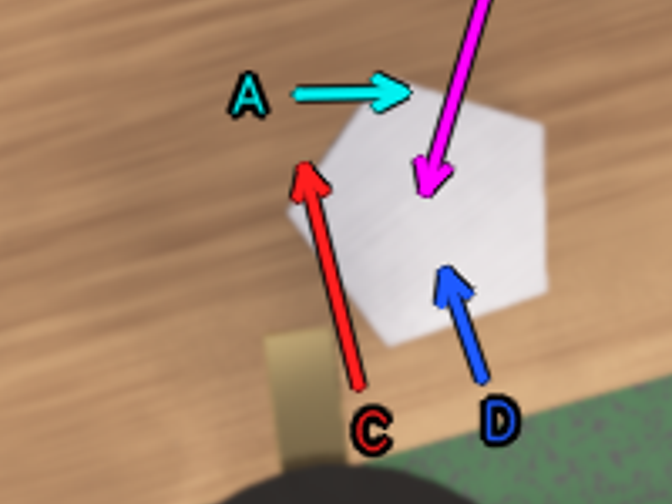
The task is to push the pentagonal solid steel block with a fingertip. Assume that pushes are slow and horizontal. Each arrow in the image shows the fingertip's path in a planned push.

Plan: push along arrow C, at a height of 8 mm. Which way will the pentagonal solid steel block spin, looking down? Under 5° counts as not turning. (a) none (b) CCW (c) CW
c
